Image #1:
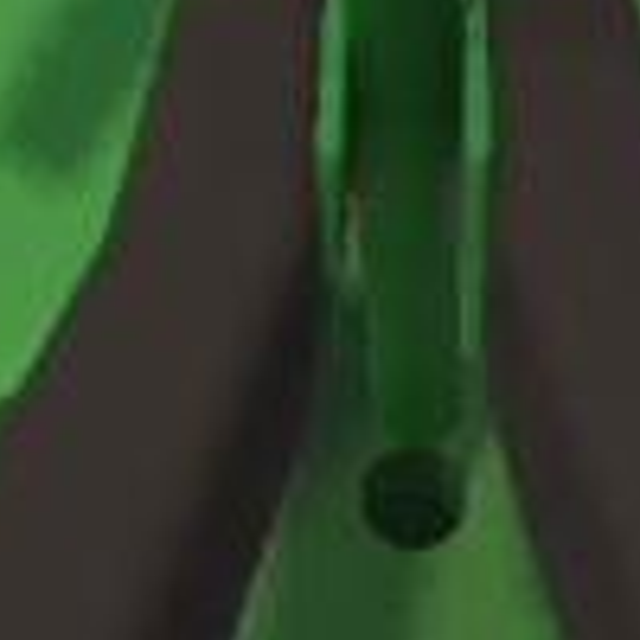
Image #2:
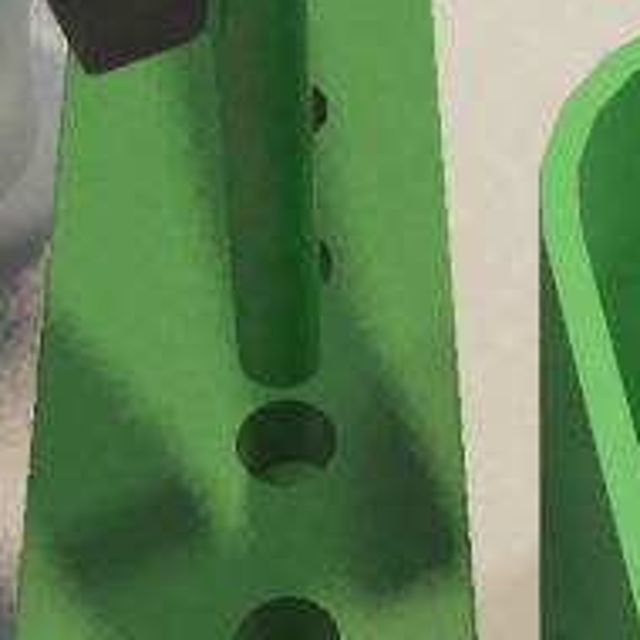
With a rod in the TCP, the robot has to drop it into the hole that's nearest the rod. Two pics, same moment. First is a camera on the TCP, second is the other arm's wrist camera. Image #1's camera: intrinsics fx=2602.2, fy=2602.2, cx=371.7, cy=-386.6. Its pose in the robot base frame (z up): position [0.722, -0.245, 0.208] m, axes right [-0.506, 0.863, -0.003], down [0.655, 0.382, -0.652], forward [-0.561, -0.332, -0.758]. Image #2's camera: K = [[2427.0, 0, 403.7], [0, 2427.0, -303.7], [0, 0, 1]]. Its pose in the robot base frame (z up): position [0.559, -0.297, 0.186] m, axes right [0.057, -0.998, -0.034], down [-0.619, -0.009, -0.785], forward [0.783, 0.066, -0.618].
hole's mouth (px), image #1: (414, 497)
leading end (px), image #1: (417, 403)
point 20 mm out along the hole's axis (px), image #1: (417, 367)
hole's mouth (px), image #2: (285, 442)
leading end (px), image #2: (281, 353)
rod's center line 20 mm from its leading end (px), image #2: (267, 152)
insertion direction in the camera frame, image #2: [0.03, 0.79, 0.62]
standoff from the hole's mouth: 11.8 mm
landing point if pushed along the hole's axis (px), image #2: (292, 456)
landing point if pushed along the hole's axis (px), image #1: (416, 478)
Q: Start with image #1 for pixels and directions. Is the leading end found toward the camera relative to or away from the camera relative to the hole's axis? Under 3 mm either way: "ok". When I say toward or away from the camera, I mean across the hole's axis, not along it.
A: ok
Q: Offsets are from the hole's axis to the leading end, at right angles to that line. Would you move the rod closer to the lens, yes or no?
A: Yes
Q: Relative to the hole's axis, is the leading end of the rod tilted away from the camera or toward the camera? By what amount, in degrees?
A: 0°
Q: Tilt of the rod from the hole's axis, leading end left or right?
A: right
